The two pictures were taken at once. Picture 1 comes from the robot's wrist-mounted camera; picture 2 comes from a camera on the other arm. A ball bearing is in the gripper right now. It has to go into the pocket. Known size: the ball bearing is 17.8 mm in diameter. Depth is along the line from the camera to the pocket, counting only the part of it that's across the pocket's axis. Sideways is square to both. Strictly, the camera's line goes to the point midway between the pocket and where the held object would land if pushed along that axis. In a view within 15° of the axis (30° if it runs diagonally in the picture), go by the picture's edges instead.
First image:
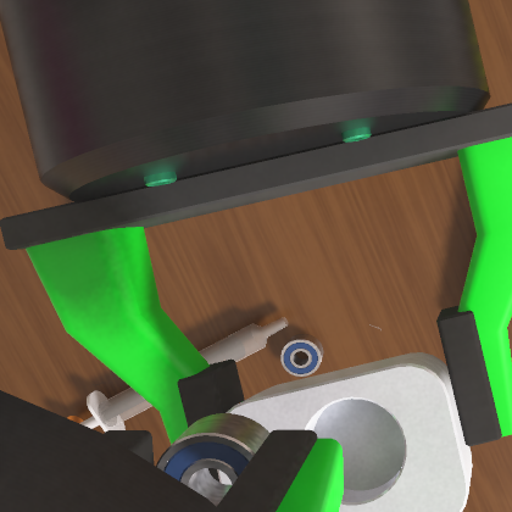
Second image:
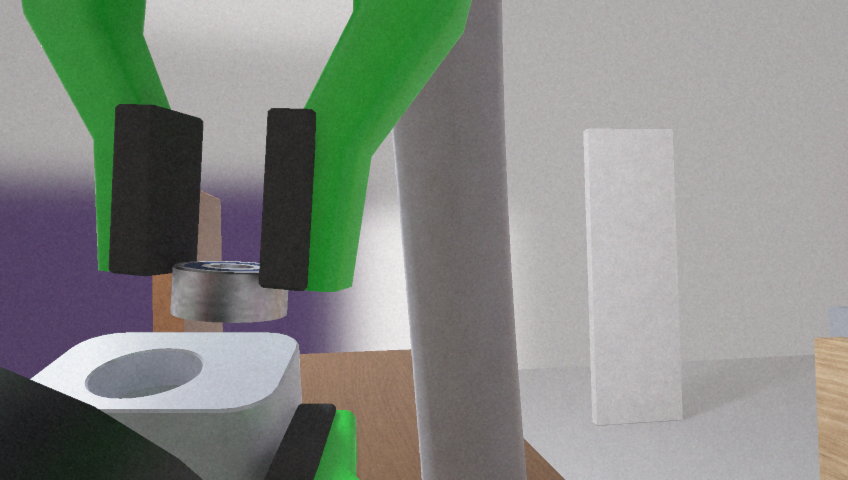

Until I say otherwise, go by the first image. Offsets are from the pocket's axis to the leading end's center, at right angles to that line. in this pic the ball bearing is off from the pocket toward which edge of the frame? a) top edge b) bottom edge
a

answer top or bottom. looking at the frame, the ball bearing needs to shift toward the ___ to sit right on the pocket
bottom

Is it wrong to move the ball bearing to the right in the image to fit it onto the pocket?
No

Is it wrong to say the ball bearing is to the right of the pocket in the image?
Yes

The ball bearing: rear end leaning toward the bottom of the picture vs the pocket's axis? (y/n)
Yes

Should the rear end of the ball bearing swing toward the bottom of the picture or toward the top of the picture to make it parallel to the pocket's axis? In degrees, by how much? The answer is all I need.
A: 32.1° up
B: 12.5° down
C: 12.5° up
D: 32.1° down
C
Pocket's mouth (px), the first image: (353, 450)
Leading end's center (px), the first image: (228, 465)
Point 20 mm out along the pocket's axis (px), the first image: (328, 482)
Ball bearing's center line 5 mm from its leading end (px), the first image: (216, 480)
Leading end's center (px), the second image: (230, 312)
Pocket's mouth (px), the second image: (146, 371)
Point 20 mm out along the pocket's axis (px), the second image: (133, 260)
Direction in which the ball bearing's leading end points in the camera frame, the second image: [-0.06, 1.00, 0.04]
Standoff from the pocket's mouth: 12.8 mm
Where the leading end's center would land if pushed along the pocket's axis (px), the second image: (236, 384)
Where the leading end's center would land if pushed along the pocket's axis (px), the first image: (254, 446)

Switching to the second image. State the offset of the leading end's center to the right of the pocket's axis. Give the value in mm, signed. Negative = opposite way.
13.8
